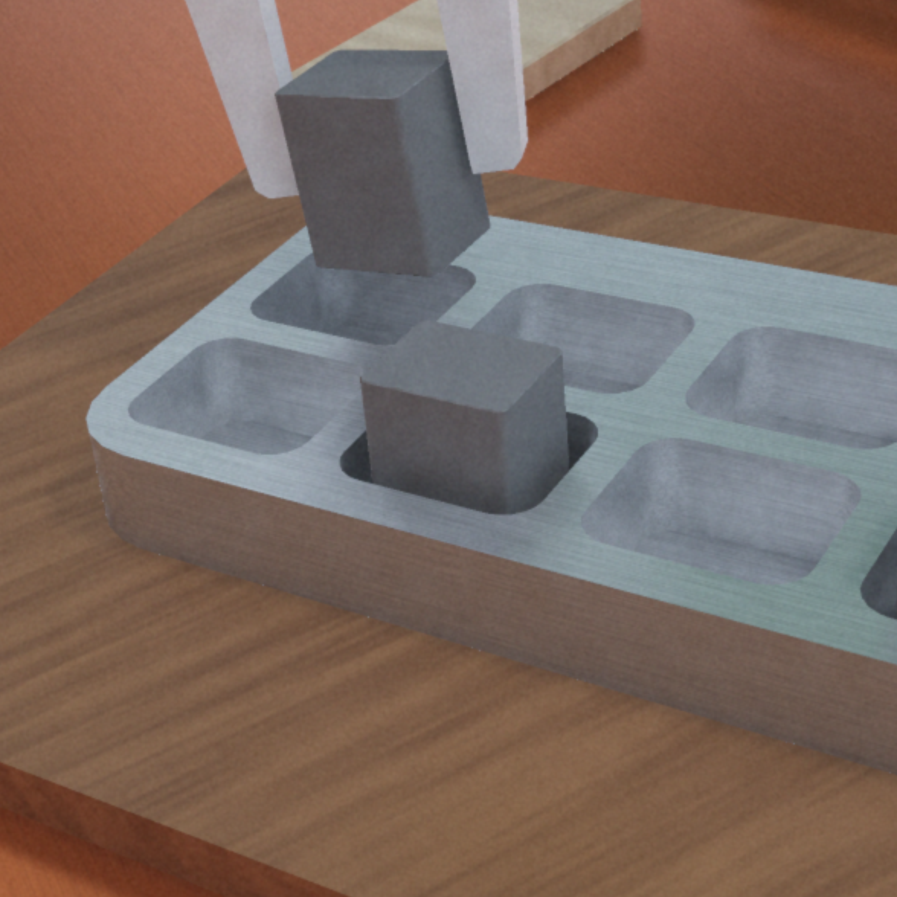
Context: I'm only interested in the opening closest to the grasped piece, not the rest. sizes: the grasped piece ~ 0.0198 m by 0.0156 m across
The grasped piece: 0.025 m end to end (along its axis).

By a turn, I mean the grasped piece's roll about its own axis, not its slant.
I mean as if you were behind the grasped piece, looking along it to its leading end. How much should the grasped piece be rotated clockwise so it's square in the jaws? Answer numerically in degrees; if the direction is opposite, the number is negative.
-22
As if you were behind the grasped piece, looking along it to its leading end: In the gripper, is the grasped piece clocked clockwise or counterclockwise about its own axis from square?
Clockwise
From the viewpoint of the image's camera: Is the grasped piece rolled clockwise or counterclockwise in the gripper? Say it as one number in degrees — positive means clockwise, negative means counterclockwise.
+22
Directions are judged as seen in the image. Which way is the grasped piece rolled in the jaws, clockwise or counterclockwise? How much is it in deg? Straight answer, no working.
Clockwise, 22 deg
